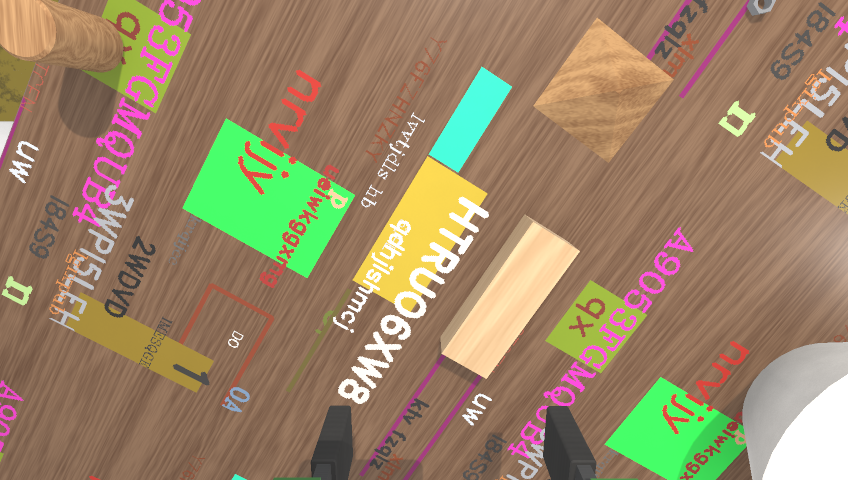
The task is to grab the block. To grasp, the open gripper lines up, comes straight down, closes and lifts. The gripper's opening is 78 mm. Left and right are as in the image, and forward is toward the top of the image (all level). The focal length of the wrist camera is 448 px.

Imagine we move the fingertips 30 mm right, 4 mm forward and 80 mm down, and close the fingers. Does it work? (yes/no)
yes

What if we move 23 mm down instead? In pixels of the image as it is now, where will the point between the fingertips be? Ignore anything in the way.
[445, 398]

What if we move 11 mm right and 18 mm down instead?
[471, 405]

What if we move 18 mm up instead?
[450, 465]
